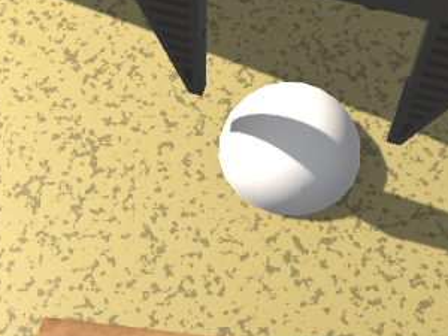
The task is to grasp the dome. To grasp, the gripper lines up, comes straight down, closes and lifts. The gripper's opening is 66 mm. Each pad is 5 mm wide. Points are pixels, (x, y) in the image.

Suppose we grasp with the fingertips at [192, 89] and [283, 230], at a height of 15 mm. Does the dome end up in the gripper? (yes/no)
no
